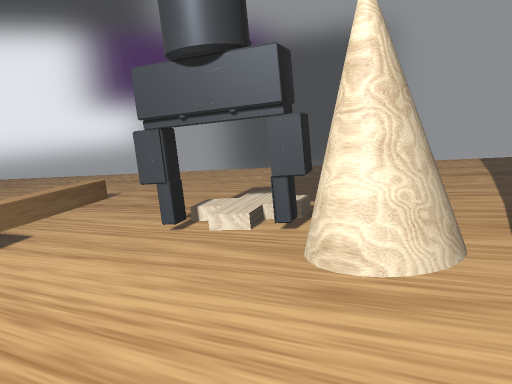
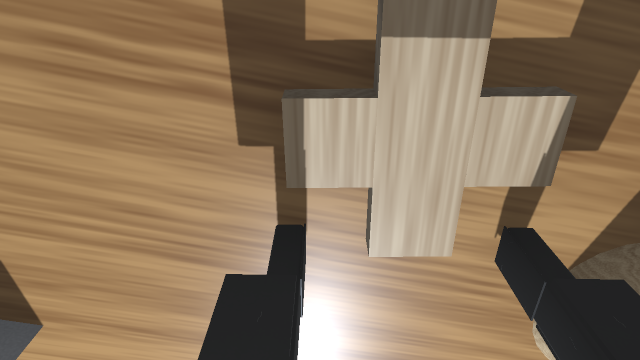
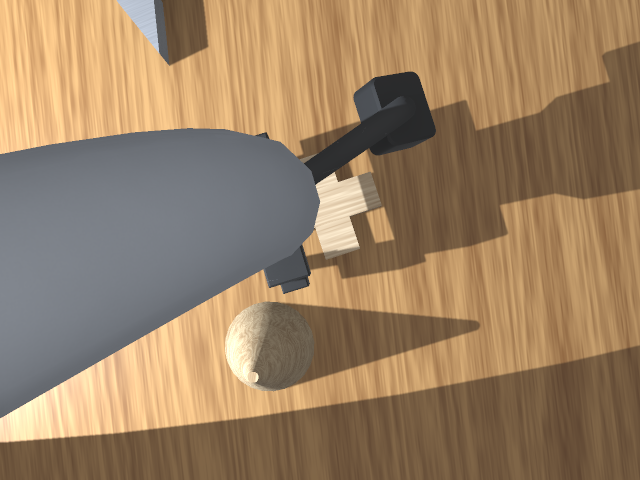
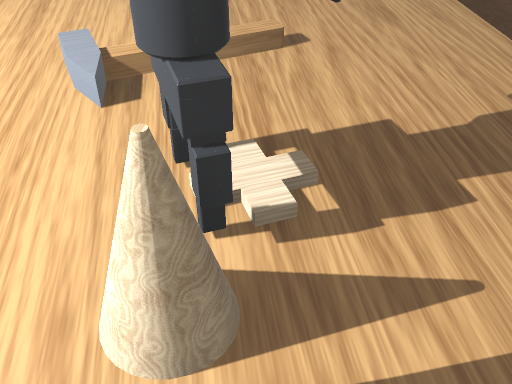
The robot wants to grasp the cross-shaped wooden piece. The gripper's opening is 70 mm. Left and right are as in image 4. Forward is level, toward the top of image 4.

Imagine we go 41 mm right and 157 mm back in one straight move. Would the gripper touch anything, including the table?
Yes
